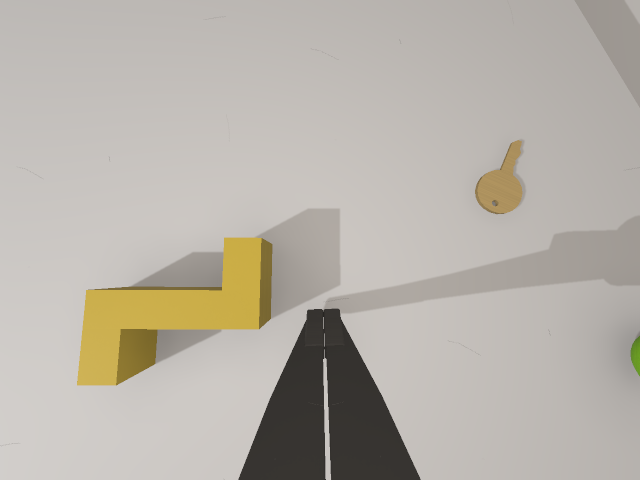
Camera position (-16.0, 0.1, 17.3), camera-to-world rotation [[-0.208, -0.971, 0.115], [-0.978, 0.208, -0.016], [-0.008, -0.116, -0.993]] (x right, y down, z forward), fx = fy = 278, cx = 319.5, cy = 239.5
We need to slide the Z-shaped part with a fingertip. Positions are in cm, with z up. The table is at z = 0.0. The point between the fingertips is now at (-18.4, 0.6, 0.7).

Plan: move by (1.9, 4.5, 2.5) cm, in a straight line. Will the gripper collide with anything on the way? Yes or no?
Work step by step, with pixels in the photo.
Path of the gripper's tip: (323, 315) to (226, 304)
Height above the table: 0.7 cm to 3.2 cm
After 2.4 cm, a finger hits the Z-shaped part at (258, 329).
Answer: Yes
